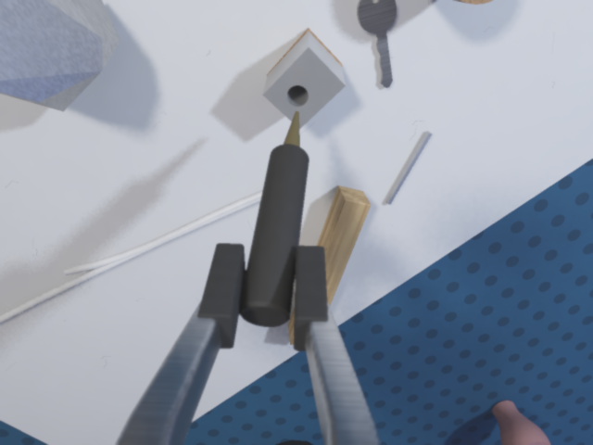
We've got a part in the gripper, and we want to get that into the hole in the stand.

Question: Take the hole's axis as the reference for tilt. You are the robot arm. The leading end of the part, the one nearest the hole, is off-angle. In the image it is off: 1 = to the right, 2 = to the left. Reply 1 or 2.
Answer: 1
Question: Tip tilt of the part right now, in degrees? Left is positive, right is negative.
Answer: -4°
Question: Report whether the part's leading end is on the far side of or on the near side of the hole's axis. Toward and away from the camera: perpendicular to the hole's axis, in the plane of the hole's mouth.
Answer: far side
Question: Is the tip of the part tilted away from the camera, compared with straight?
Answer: No
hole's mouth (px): [297, 96]
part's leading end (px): [297, 112]
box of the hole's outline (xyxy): [286, 85, 308, 106]
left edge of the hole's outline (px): [286, 95]
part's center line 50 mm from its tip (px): [282, 199]
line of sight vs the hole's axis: 20°
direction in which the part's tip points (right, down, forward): [0.10, -0.78, 0.61]
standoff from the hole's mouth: 16.7 mm
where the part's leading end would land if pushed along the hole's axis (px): [297, 98]
